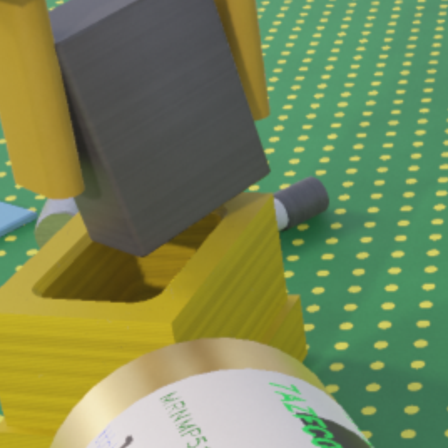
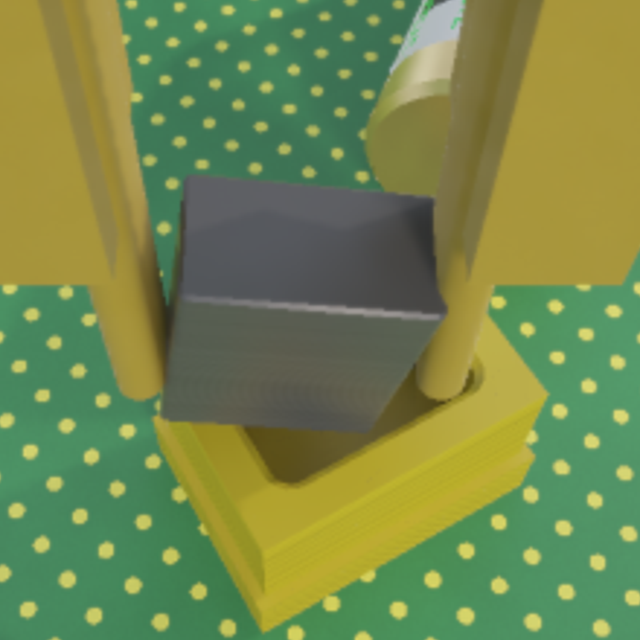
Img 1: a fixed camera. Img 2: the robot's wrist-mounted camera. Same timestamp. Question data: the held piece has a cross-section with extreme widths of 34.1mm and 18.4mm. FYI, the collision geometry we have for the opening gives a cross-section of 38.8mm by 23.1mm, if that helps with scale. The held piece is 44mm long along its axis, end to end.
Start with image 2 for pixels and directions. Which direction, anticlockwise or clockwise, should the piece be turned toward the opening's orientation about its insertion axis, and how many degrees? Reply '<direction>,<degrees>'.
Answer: anticlockwise,29.9
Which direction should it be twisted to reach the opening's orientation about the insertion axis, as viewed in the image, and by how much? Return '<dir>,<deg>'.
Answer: counterclockwise,29.9
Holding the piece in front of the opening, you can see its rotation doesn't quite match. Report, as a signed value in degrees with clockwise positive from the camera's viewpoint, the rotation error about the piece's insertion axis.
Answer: +29.9 degrees
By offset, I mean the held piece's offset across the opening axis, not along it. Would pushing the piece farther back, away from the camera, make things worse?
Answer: No
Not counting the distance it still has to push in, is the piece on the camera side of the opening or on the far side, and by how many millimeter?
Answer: On the camera side, 1.9 mm.
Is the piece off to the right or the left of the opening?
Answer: It's off to the left.
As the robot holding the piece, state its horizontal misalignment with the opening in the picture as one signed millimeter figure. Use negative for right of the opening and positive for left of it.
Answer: +13.4 mm
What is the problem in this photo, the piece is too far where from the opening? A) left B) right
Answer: A
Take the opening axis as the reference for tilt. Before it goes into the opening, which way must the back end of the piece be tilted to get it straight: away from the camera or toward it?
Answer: The back end must be tilted 3.8° away from the camera.
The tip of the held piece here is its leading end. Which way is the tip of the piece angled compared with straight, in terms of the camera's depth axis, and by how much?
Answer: Away from the camera, 3.8°
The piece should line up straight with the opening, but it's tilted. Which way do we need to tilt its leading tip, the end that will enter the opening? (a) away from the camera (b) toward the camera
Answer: b
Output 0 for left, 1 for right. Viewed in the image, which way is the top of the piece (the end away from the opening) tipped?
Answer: 1
